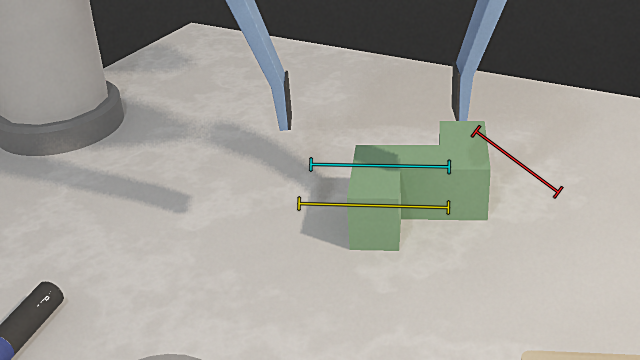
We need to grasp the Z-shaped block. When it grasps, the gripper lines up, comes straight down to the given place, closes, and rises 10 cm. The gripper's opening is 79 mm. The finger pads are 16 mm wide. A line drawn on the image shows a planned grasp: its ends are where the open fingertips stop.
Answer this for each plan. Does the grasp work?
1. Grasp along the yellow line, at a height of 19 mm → Yes.
